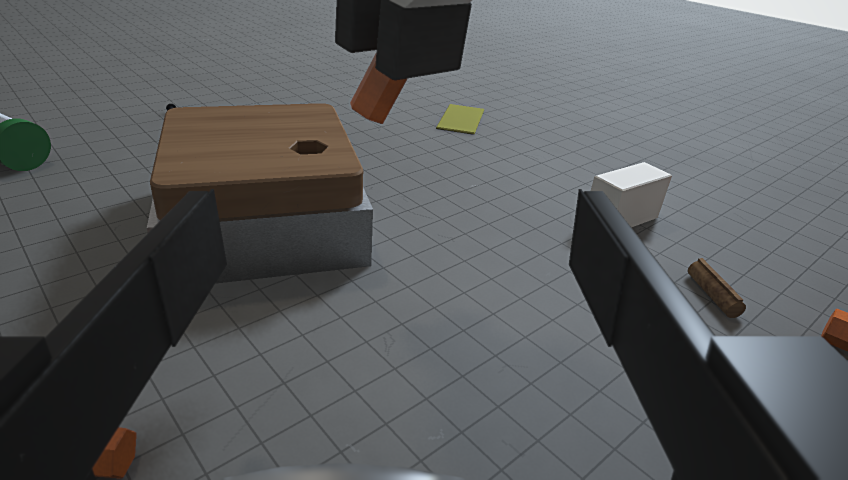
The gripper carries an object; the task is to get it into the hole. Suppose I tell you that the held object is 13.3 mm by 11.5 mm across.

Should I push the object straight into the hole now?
Not yet. Tilt the object's rear end 27° to the left and 6° toward the viewer, pivoting on its tip. Turn it 22° clockwise, as seen from its rear end. Shift the object 0.0208 m to the left and 0.0384 m away from the viewer. Then guide it straight in.
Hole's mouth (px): (308, 146)
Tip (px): (365, 114)
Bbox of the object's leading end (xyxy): [349, 104, 382, 124]
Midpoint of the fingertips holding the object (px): (396, 56)
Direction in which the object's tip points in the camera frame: [-0.50, 0.80, 0.33]
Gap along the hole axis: 0.0286 m
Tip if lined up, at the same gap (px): (306, 77)
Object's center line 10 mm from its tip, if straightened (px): (366, 84)
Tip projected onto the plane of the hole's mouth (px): (364, 190)
